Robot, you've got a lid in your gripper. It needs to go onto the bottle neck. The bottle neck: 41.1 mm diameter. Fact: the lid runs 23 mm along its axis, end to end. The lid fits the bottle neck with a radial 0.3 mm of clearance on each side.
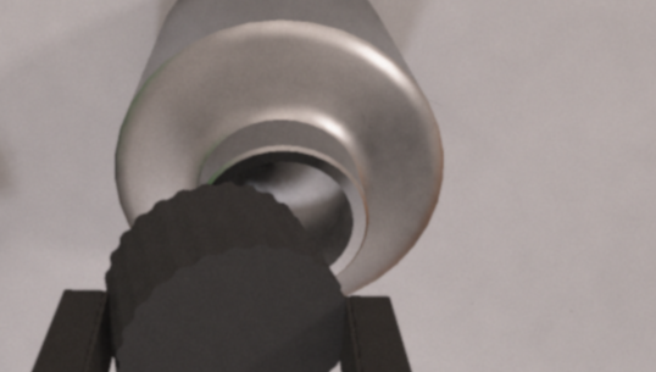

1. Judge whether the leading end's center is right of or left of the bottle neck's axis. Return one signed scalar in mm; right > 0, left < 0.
-16.0
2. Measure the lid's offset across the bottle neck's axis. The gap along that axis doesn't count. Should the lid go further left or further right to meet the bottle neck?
right
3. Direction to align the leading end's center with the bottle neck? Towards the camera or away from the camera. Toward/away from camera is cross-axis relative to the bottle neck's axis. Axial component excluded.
towards
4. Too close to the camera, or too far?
Too far.
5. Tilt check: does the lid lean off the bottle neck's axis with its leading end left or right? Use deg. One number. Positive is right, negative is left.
-16
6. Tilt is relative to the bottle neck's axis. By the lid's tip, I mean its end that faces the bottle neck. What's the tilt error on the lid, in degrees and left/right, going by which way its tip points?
16° left
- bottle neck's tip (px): (281, 225)
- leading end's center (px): (210, 274)
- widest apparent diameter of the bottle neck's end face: 167 px
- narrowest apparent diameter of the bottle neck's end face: 141 px
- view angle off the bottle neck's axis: 34 degrees
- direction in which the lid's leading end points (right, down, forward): [-0.28, -0.37, 0.89]
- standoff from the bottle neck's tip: 13.4 mm
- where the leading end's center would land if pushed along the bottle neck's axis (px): (213, 238)
